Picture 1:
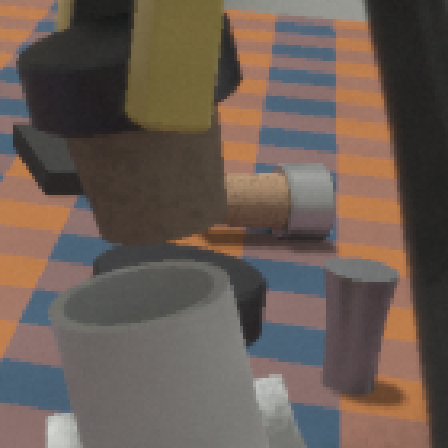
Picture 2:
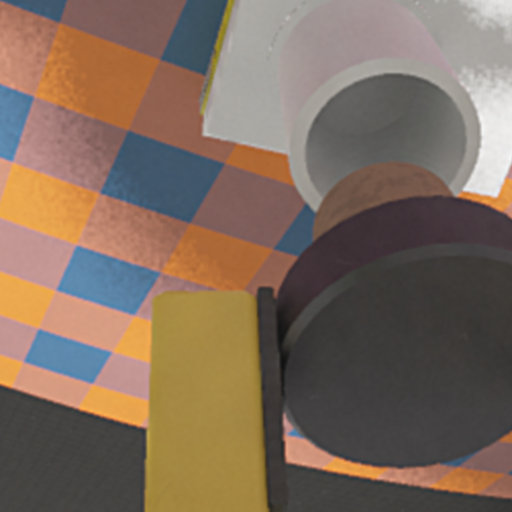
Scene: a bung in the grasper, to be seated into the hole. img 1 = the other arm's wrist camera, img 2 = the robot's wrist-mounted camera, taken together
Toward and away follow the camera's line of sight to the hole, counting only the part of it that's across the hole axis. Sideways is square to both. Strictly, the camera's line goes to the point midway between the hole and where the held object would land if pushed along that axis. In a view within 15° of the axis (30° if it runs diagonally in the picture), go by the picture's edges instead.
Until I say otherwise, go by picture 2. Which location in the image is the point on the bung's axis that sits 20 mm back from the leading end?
(409, 303)
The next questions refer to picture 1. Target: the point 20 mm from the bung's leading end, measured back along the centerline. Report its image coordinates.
(138, 113)
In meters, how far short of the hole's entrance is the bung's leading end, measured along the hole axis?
0.0120 m
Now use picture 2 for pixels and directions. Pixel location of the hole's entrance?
(386, 149)
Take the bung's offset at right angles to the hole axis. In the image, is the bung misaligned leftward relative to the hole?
Yes
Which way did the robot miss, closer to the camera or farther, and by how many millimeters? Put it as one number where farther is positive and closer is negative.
+6.0 mm
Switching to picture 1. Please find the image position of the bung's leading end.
(164, 222)
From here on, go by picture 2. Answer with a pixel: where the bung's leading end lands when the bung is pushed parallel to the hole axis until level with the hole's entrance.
(374, 187)
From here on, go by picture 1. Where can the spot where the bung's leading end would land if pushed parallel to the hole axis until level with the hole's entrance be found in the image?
(179, 286)
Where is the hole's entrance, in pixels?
(138, 295)
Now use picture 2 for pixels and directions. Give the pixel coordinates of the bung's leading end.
(385, 225)
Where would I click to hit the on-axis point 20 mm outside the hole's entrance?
(410, 212)
